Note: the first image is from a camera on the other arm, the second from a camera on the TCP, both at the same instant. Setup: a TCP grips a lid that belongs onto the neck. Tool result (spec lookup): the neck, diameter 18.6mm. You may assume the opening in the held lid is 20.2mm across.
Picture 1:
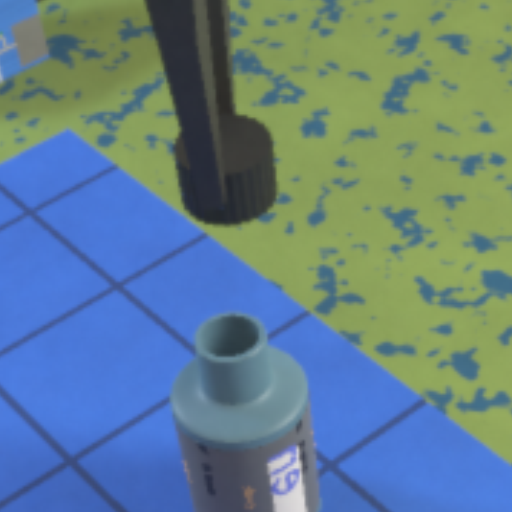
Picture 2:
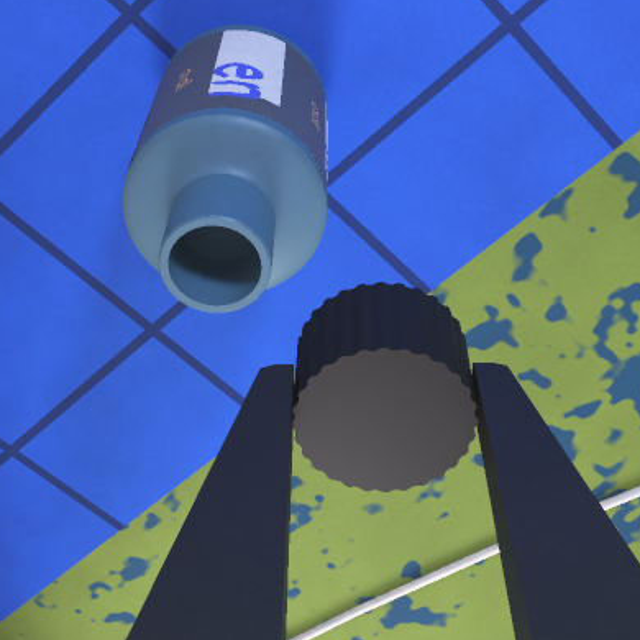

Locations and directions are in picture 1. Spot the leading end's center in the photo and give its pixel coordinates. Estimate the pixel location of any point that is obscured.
(229, 194)

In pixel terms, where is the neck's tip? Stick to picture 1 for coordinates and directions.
(229, 336)

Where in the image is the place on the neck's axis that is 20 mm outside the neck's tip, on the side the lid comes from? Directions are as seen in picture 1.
(219, 275)

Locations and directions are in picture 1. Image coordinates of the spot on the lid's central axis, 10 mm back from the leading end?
(225, 162)

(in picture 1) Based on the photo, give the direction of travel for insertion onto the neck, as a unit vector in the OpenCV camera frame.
[0.07, 0.63, 0.77]

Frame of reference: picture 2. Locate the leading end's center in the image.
(381, 353)

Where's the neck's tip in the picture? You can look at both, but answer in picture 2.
(214, 266)

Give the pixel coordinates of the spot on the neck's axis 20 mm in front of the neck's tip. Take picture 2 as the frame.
(202, 336)

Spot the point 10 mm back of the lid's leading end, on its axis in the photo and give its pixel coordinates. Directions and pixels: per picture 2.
(383, 397)

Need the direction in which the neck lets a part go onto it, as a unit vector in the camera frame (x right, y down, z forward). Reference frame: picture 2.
[0.00, -0.51, 0.86]

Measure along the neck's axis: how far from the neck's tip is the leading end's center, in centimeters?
2.40 cm

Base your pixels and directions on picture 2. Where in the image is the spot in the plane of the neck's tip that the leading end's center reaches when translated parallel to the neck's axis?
(374, 268)

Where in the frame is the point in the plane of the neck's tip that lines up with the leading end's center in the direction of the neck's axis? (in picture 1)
(240, 267)

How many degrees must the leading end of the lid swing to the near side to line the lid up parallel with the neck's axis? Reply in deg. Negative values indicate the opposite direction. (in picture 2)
-1

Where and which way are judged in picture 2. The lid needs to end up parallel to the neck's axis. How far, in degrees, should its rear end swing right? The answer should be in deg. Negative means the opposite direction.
1

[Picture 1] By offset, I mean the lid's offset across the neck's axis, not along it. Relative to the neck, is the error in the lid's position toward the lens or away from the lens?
Away from the lens

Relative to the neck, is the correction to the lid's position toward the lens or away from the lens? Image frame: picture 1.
Toward the lens

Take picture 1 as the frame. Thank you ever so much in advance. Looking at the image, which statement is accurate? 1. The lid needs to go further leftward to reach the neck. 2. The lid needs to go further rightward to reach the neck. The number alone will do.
1

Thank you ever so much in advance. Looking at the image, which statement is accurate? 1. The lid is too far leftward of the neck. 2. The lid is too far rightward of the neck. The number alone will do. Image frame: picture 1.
2
